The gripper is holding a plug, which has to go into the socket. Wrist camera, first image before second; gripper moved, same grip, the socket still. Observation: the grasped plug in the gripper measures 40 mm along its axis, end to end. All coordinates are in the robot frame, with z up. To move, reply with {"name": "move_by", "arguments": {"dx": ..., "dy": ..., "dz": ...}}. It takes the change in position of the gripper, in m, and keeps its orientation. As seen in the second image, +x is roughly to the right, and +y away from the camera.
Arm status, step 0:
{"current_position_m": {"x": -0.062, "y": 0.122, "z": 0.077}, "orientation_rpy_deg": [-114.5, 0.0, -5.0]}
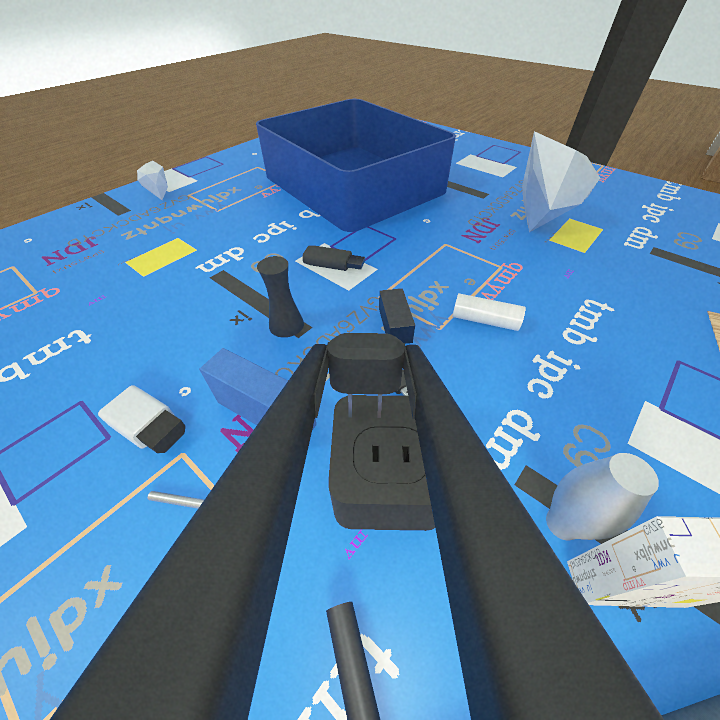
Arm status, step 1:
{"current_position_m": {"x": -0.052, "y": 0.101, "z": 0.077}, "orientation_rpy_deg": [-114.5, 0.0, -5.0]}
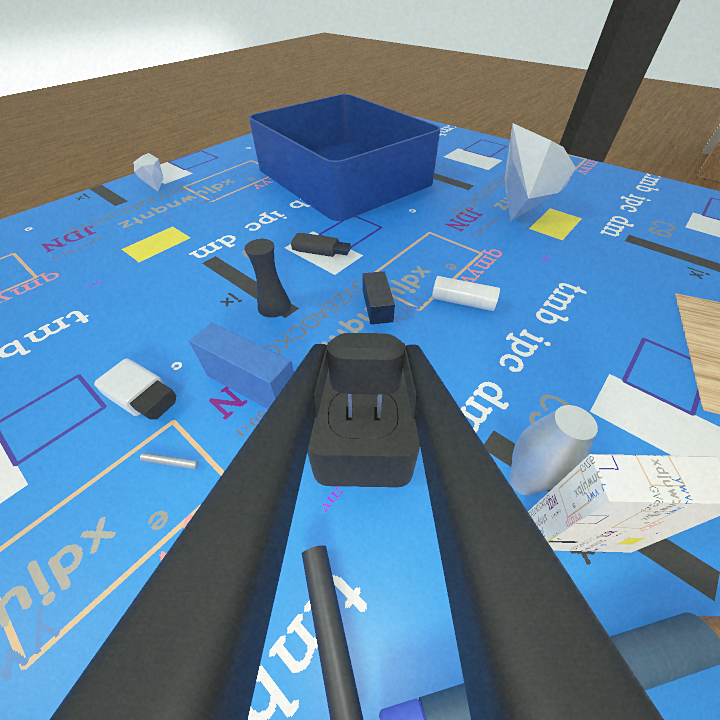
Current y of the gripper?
0.101 m
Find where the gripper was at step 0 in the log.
{"x": -0.062, "y": 0.122, "z": 0.077}
